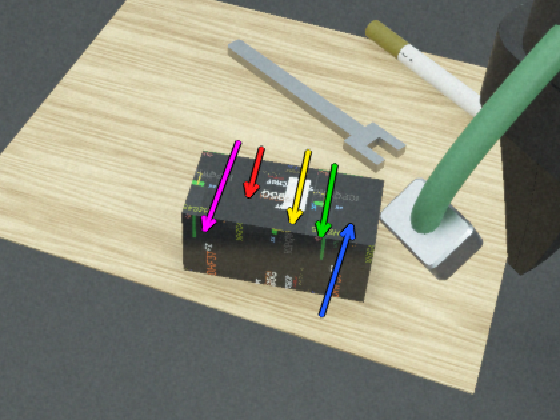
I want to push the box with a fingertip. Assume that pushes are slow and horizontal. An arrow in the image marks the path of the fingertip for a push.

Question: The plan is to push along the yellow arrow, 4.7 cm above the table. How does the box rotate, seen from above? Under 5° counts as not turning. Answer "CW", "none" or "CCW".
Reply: CW

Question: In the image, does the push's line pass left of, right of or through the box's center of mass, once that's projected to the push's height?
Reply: Right of it

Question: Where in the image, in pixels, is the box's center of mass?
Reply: (282, 225)

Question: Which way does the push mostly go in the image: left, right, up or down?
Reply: down

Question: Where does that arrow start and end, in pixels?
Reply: From (308, 151) to (292, 221)
